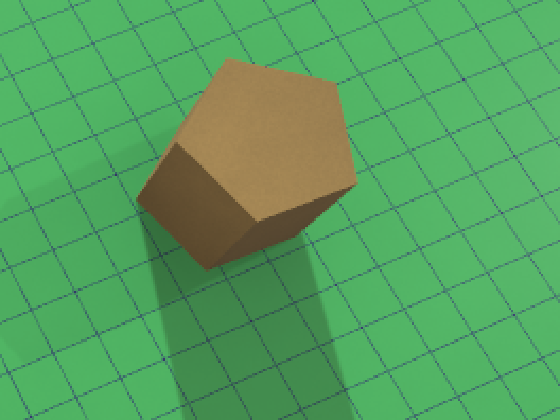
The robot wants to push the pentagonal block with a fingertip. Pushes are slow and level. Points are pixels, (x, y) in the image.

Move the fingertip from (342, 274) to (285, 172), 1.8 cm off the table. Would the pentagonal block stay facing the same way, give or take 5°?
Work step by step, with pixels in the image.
In the image, it goes mostly up.
The center of mass is at (243, 167). Projected to the push's height, it's at (247, 162).
The push's line passes right of the center of mass.
Pushing up, right of the center of mass, turns it counterclockwise.
Answer: No
